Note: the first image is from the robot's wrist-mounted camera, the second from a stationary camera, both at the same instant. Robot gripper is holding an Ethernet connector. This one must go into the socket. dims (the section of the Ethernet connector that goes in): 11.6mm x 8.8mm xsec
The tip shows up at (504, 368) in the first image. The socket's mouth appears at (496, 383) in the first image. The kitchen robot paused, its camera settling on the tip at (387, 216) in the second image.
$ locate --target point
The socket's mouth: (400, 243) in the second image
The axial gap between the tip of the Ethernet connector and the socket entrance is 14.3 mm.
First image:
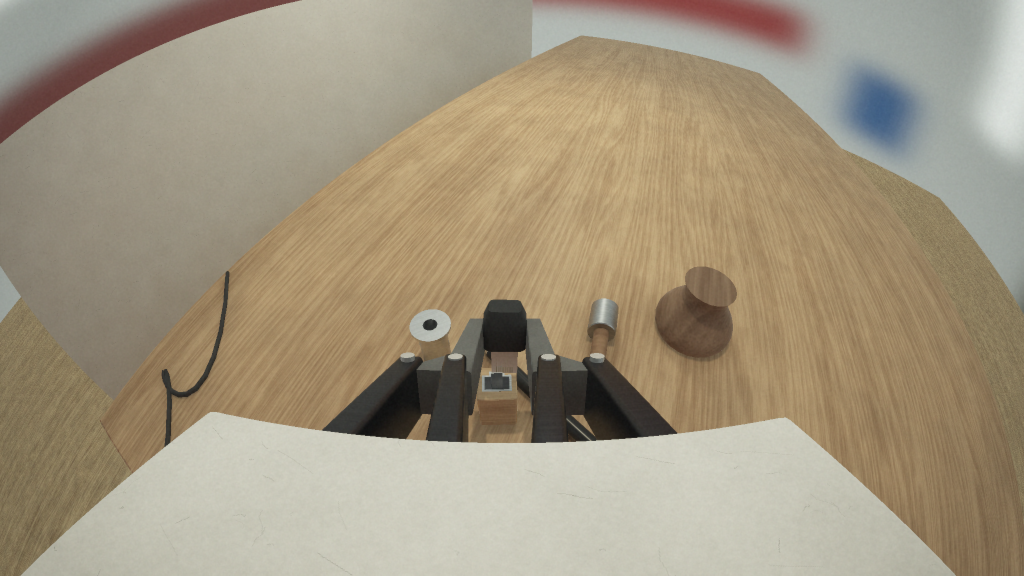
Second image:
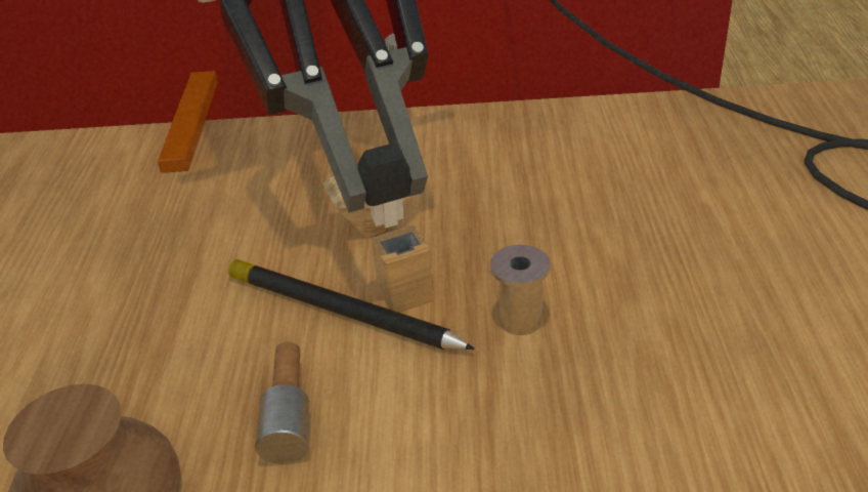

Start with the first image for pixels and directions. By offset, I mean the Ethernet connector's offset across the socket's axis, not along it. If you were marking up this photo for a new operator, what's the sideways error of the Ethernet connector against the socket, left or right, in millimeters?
Right, 3.8 mm

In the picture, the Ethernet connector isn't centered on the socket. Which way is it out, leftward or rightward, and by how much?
Rightward, 3.8 mm

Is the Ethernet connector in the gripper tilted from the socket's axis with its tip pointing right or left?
Left

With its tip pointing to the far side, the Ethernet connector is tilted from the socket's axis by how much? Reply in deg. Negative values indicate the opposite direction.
-13

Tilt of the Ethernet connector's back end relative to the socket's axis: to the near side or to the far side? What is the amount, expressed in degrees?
13° to the far side
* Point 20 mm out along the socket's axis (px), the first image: (495, 359)
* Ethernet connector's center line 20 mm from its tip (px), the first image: (504, 334)
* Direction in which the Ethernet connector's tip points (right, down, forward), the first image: [-0.02, 0.85, 0.52]
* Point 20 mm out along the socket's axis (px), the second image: (395, 203)
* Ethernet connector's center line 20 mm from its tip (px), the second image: (384, 182)
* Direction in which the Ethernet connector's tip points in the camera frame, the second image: [0.01, 0.63, 0.77]
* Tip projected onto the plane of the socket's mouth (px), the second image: (390, 244)
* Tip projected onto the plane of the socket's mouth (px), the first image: (504, 384)

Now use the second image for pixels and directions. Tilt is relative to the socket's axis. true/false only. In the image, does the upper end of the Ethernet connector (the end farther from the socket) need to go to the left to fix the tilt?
true

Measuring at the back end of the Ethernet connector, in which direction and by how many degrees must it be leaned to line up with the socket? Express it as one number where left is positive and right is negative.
+2°

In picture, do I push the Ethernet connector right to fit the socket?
Yes

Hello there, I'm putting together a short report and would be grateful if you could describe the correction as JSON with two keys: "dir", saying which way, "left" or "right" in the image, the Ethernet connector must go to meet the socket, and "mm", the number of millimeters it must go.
{"dir": "right", "mm": 3.9}
